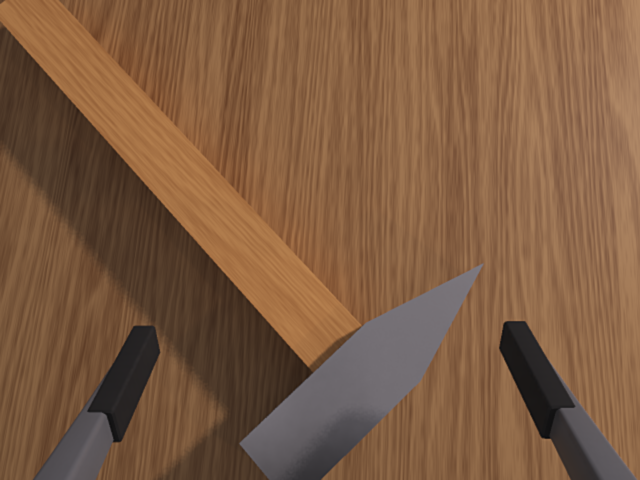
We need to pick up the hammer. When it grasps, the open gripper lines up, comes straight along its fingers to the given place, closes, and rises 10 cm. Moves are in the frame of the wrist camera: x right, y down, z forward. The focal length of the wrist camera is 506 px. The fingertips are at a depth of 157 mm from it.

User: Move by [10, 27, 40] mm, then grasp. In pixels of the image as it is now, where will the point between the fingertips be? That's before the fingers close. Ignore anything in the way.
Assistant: [352, 386]

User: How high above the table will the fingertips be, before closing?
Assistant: 9 mm

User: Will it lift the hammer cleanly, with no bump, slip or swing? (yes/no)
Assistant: yes

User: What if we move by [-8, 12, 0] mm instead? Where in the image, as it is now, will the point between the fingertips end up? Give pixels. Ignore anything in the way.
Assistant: [303, 375]

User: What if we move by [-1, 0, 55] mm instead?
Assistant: [324, 312]
